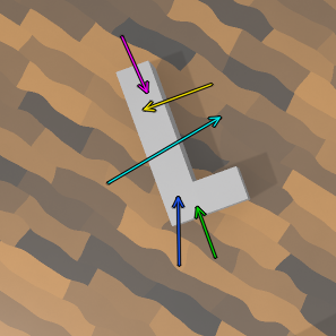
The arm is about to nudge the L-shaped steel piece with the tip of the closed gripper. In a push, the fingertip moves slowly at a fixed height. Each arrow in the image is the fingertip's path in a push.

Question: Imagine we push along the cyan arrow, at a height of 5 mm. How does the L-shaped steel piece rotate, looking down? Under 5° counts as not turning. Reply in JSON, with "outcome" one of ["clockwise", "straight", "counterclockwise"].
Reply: {"outcome": "clockwise"}
